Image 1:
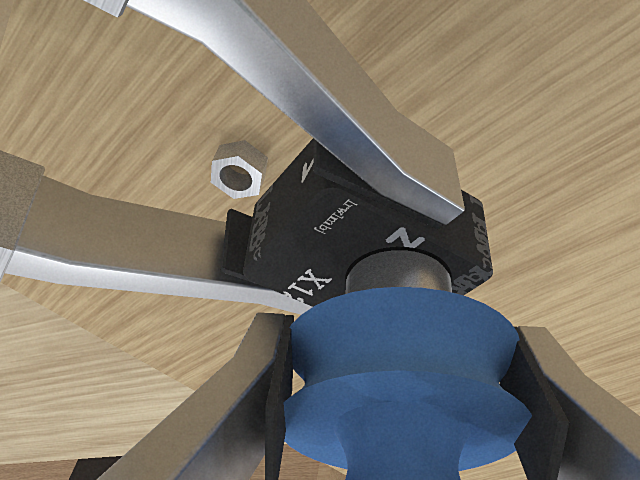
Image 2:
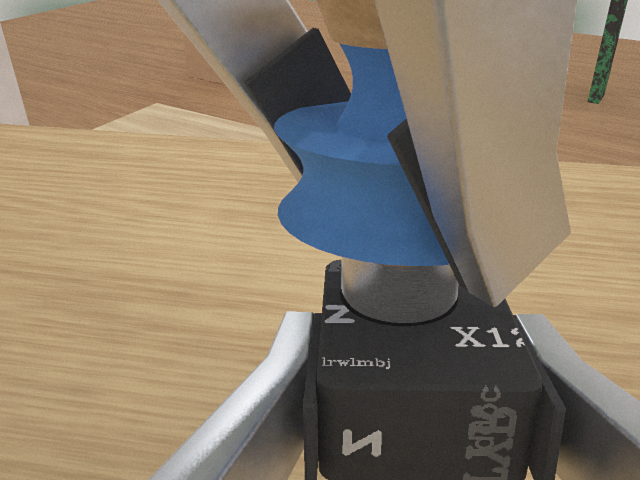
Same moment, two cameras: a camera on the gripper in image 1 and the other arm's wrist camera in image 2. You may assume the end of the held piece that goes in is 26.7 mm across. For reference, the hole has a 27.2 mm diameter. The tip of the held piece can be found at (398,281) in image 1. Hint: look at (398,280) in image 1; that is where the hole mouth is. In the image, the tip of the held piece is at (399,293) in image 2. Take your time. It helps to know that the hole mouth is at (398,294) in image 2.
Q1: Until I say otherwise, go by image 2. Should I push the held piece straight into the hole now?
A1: Yes. It's lined up and straight, so guide it straight in.
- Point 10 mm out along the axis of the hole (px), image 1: (398,313)
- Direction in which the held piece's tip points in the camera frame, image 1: [0.05, -0.77, 0.64]
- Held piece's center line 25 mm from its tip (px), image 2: (404,191)
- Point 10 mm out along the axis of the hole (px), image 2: (400,255)
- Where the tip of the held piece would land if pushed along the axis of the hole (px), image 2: (398,294)
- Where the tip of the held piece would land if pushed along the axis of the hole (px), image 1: (398,280)
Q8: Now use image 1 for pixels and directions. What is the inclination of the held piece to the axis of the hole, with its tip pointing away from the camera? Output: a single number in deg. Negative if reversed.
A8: 0
